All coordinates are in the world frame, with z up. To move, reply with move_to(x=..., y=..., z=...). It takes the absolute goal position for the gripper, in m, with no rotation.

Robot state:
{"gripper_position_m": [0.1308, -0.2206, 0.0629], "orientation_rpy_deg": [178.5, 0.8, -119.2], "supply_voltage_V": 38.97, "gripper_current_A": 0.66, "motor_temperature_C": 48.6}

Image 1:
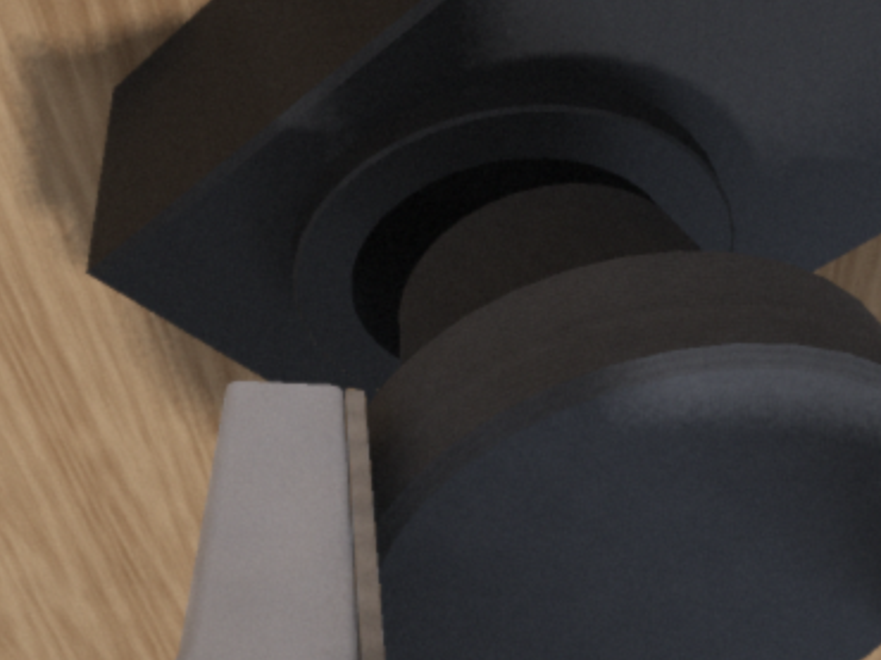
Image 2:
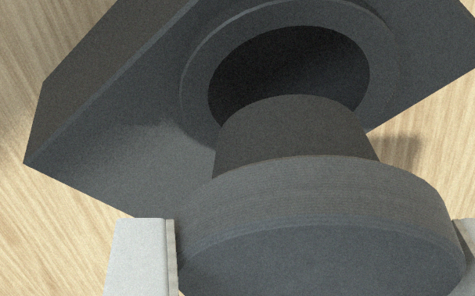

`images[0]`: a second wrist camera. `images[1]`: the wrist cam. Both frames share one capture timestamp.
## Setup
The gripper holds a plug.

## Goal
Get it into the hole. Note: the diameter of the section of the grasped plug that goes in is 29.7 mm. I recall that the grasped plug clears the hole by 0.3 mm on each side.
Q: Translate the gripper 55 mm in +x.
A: move_to(x=0.1858, y=-0.2206, z=0.0629)

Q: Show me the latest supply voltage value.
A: 38.97 V

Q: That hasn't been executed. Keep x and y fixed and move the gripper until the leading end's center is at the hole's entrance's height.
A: move_to(x=0.1308, y=-0.2206, z=0.0551)
